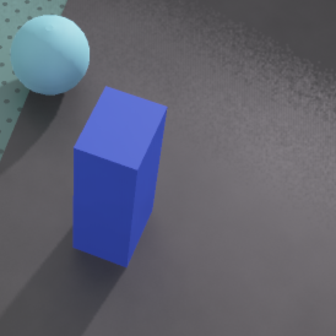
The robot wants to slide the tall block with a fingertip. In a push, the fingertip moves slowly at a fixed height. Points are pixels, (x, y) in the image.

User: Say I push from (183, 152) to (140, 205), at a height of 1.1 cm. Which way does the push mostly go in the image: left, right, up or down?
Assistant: down

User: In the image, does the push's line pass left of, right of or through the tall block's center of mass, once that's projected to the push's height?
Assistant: Right of it

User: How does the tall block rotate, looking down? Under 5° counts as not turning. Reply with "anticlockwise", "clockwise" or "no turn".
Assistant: clockwise
